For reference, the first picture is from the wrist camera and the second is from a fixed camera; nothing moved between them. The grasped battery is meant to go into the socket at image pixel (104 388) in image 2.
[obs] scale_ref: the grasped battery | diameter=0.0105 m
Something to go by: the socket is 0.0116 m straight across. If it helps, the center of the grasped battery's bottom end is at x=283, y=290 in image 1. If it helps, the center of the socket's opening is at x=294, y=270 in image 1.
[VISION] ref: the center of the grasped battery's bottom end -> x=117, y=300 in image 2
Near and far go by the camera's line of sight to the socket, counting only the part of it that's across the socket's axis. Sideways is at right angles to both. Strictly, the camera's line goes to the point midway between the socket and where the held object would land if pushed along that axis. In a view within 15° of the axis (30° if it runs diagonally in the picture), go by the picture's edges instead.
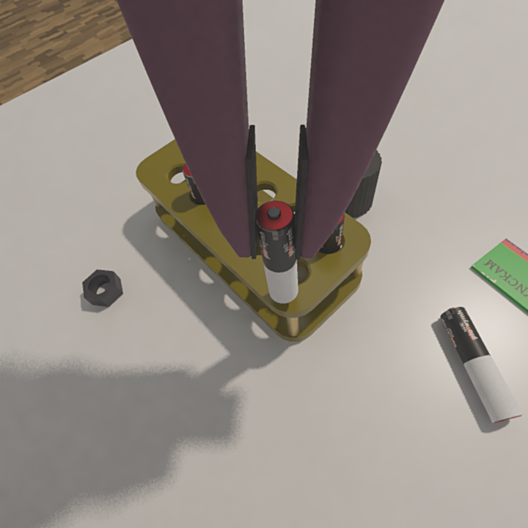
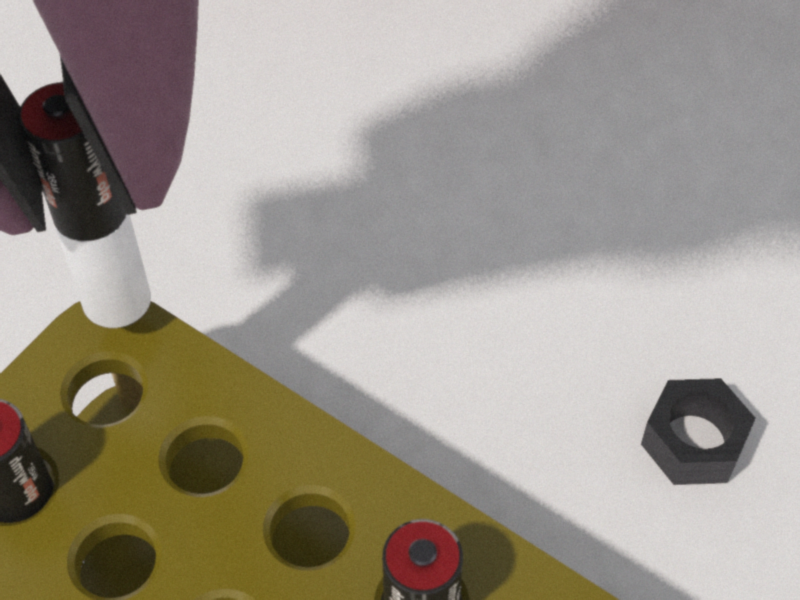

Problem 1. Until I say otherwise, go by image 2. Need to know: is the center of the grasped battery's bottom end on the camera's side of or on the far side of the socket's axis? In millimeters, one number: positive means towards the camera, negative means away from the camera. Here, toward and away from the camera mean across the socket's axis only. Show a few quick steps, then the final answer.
Image 2: tip at x=117, y=300, socket at x=104, y=388
Image 1: tip at x=283, y=290, socket at x=294, y=270
Let g be the gap along the axis, d the offset away from image 2's camera, and s the offset to the right in image 2
s ≈ 6.0 mm
In image 2 it looks 12.2 mm out along the axis: 0.53 g + 0.85 d - 0.02 s = 12.2
In image 1 it looks -6.9 mm out along the axis: 0.5 g - 0.86 d - 0.14 s = -6.9
Solving: g = 6.2 mm, d = 10.6 mm
So: -10.6

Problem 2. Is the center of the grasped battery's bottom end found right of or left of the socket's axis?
right
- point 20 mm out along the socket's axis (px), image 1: x=292, y=242
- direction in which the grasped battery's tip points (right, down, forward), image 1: [0.10, 0.51, 0.85]
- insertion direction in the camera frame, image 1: [0.10, 0.51, 0.85]
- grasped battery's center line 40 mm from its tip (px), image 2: x=64, y=130
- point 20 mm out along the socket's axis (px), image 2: x=79, y=317
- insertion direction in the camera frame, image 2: [0.01, 0.55, 0.83]
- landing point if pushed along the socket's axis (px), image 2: x=123, y=321
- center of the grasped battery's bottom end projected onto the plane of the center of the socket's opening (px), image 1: x=284, y=297

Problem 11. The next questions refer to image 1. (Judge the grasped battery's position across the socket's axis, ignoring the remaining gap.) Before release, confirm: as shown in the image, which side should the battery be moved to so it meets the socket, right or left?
Right
